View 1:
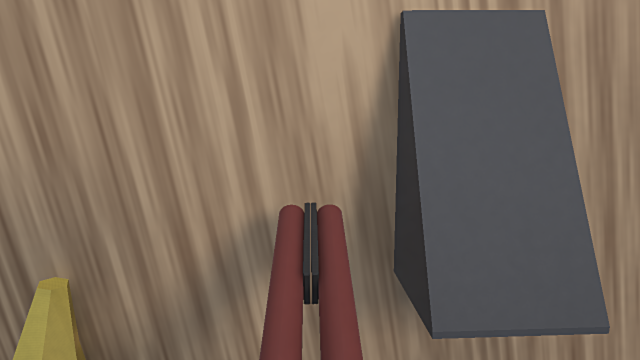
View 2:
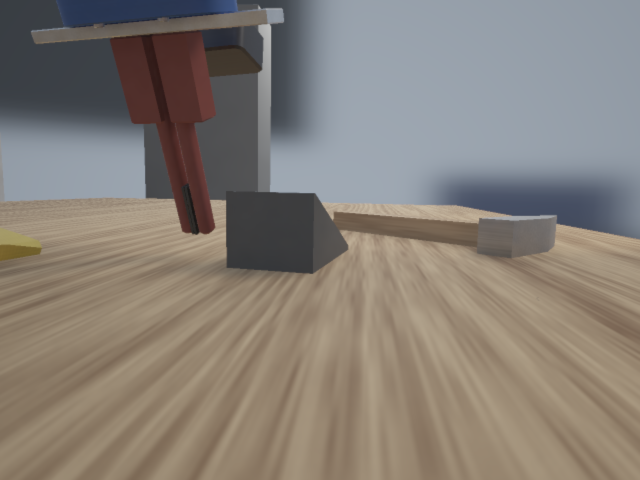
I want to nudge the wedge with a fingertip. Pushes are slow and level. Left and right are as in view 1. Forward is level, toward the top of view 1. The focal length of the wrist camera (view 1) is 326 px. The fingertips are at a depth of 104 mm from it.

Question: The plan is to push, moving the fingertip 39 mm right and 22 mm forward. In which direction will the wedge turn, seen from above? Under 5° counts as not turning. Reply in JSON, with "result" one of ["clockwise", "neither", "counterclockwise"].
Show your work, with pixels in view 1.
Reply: The push goes from (310, 216) to (434, 146).
In view 1, it goes mostly right.
The center of mass is at (478, 193).
The push's line passes above the center of mass.
Pushing right, above the center of mass, turns it clockwise.
Answer: {"result": "clockwise"}
